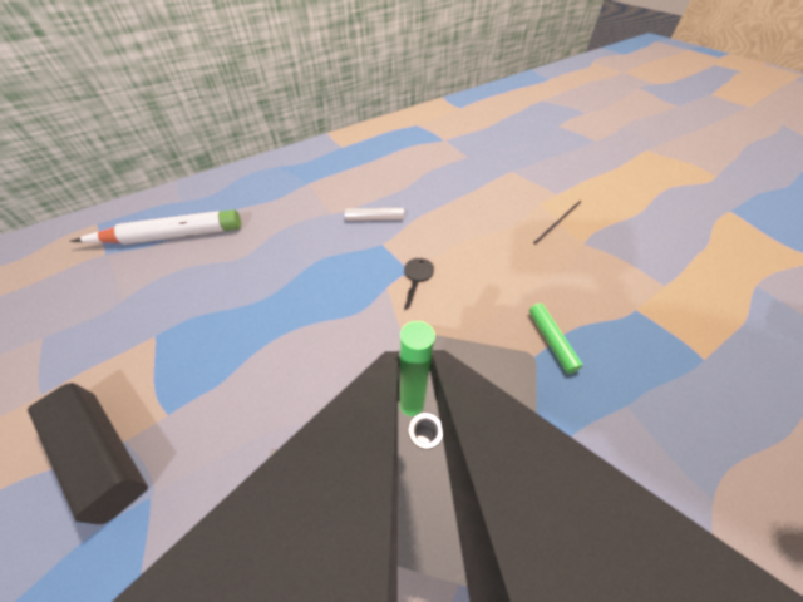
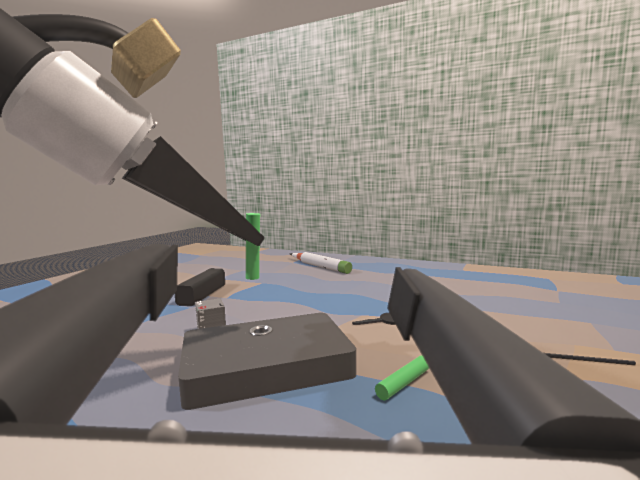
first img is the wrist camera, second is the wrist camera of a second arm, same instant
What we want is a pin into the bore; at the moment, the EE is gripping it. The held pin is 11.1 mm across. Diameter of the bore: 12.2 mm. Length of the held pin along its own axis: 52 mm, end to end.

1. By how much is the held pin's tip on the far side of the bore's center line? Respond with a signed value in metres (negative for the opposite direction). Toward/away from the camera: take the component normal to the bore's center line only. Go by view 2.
0.0071
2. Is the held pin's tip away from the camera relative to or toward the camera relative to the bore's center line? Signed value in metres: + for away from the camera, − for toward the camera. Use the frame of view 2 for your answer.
0.0071
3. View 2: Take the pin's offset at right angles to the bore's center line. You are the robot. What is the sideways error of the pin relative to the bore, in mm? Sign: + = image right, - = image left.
-4.3 mm
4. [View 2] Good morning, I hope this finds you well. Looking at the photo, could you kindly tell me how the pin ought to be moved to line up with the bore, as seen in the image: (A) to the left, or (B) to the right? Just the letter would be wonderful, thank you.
B
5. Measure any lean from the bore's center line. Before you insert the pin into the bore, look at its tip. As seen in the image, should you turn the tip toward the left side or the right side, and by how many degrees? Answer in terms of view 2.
The right side, 4 degrees
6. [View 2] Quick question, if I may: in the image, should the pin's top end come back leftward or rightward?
It should come back 4° leftward.
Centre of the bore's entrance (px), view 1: (425, 430)
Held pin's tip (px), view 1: (411, 404)
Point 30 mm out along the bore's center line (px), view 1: (428, 410)
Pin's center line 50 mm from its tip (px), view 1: (417, 338)
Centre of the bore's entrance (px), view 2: (260, 329)
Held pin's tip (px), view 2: (252, 277)
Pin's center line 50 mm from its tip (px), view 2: (253, 216)
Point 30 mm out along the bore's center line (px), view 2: (258, 294)
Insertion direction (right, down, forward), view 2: [0.03, 0.98, 0.18]
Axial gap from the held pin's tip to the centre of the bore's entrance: 0.0421 m
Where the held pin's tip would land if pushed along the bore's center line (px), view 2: (255, 326)
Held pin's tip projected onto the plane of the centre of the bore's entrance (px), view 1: (411, 433)
